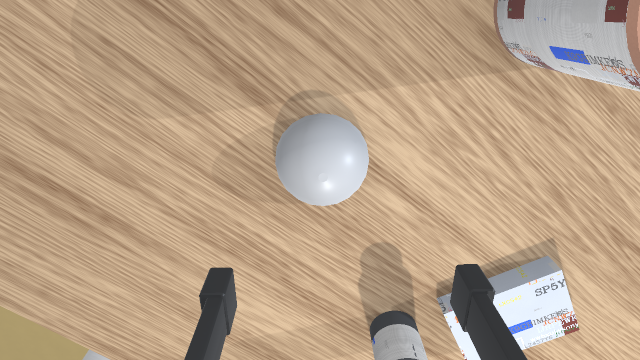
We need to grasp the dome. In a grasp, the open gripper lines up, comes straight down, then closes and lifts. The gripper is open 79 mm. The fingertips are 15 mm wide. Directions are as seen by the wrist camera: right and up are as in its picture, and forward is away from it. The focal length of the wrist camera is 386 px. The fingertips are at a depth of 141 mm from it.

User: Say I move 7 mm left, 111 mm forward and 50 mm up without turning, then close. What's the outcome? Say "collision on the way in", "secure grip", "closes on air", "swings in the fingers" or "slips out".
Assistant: secure grip
